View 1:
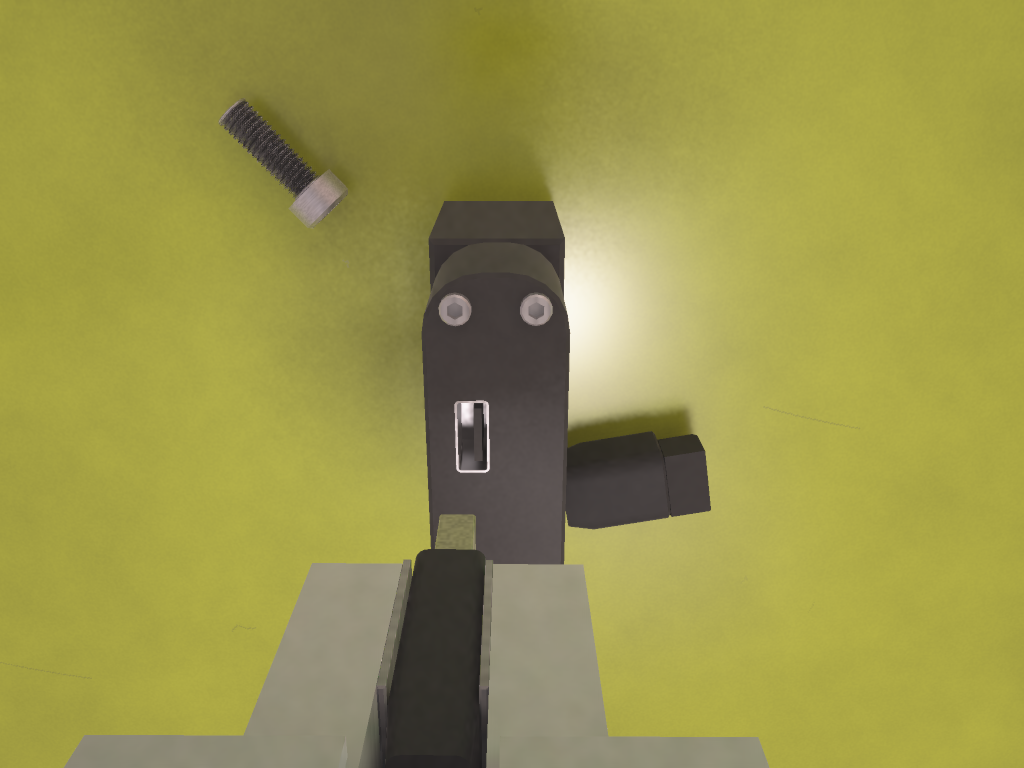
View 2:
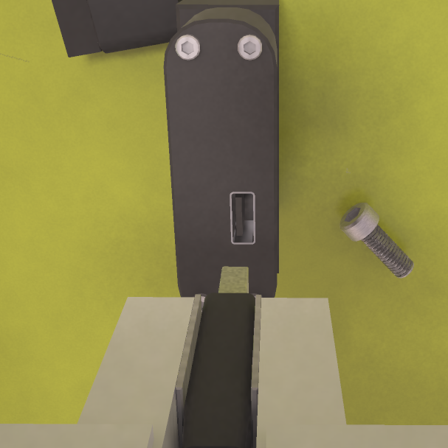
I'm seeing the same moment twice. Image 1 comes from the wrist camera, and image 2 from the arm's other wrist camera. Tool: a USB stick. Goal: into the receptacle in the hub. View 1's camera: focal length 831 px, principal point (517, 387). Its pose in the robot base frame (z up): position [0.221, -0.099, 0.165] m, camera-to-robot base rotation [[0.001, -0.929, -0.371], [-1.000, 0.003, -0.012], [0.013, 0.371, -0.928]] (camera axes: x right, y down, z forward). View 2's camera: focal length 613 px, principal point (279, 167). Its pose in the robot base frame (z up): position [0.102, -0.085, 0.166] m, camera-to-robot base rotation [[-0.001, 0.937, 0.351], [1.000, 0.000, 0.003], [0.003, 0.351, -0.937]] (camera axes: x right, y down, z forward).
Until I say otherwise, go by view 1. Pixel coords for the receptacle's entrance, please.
(472, 437)

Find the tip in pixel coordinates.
(458, 554)

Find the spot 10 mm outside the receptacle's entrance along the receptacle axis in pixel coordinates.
(469, 464)

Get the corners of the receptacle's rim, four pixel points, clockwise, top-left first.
(456, 402), (486, 402), (487, 470), (458, 470)

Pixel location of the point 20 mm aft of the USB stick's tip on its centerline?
(447, 658)

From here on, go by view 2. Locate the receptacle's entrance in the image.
(242, 218)

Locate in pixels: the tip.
(235, 295)

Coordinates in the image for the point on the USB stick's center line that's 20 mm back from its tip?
(227, 372)

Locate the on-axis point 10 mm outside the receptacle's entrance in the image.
(240, 238)

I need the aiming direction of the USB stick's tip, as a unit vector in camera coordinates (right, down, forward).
[-0.01, -0.36, 0.93]

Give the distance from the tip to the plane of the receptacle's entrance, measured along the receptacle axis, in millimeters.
33

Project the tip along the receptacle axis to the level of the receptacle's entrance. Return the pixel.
(245, 214)

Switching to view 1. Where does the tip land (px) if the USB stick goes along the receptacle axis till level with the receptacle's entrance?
(469, 441)

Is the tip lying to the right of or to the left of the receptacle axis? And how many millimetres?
0 mm

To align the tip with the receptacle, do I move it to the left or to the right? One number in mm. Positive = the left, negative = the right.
0

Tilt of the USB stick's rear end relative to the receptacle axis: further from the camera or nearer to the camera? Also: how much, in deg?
1° nearer

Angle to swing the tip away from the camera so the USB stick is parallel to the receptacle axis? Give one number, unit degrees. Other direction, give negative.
-1

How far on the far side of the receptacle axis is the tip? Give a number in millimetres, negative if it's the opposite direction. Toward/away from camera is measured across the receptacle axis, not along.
1

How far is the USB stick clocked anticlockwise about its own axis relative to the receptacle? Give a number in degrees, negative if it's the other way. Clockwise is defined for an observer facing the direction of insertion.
-1
